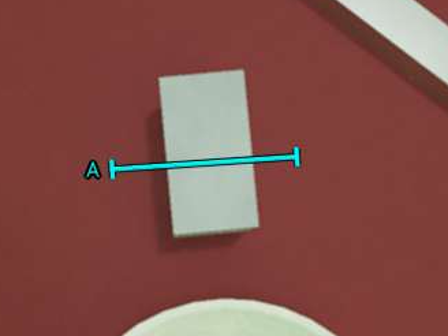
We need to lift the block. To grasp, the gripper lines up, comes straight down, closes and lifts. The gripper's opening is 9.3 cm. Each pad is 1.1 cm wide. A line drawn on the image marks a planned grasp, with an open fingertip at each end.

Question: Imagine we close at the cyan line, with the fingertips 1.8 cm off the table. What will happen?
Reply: It's held firmly, and lifts cleanly.
